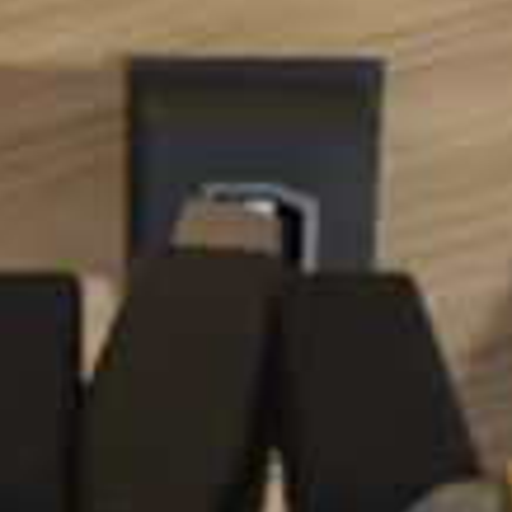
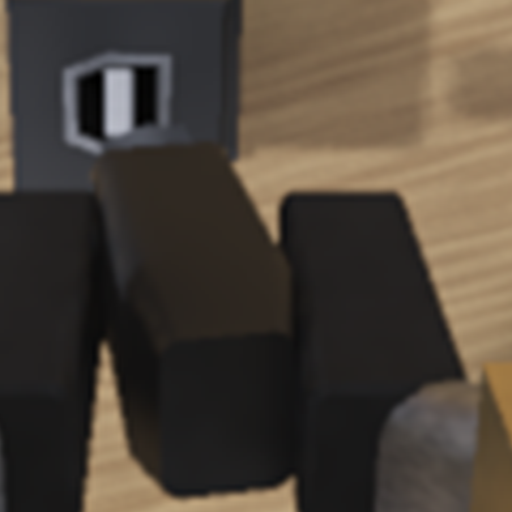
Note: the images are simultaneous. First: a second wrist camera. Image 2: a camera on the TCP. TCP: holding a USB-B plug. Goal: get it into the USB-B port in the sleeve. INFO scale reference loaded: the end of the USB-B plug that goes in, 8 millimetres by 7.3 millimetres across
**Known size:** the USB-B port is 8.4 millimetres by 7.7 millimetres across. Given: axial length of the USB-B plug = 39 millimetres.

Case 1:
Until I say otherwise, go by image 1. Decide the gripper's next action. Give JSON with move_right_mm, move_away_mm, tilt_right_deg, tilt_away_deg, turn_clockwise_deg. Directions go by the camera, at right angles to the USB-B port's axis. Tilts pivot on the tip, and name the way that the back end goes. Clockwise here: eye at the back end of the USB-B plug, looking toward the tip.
{"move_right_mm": 2.2, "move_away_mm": 3.0, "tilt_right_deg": 10, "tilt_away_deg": -5, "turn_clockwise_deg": 1}
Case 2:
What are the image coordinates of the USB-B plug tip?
(233, 245)
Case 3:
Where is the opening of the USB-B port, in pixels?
(259, 240)
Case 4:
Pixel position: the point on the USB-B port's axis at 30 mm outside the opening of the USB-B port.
(285, 426)
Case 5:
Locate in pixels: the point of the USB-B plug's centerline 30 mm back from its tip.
(168, 492)
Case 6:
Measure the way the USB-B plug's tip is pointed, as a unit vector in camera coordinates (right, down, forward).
[0.16, -0.37, 0.92]
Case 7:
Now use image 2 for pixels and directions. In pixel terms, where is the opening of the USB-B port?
(117, 106)
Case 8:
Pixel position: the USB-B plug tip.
(142, 169)
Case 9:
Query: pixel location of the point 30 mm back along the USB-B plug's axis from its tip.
(201, 340)
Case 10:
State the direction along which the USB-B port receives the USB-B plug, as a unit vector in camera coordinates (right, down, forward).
[0.00, -0.34, 0.94]
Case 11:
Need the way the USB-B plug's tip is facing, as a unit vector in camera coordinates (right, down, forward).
[-0.16, -0.24, 0.96]
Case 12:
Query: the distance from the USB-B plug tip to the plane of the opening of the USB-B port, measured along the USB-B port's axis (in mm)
7 mm
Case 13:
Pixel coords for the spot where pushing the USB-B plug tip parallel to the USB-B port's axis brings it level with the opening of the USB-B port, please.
(144, 132)
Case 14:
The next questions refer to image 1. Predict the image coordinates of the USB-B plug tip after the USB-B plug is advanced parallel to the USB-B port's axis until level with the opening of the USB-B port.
(230, 210)
